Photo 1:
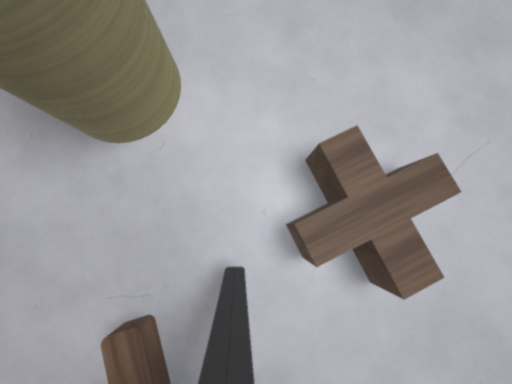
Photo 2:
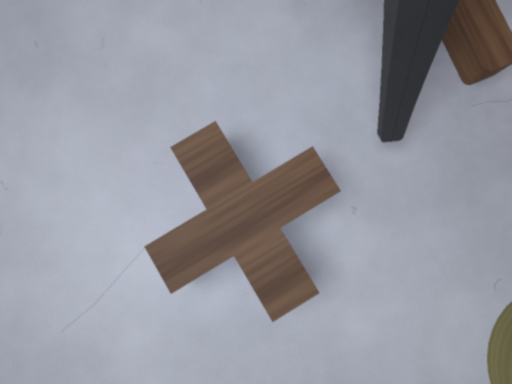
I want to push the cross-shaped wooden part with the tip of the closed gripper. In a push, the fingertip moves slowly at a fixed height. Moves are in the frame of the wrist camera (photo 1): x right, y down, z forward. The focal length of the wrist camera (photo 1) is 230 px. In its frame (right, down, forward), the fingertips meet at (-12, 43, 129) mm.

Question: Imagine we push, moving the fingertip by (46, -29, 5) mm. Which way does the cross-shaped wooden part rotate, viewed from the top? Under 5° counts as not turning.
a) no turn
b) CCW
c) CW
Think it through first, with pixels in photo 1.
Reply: The push goes from (235, 269) to (315, 216).
In photo 1, it goes mostly right.
The center of mass is at (364, 209).
The push's line passes above the center of mass.
Pushing right, above the center of mass, turns it clockwise.
Answer: c

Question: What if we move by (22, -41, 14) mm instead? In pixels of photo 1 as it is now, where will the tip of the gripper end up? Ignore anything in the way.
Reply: (272, 196)

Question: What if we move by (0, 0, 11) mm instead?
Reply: (236, 263)
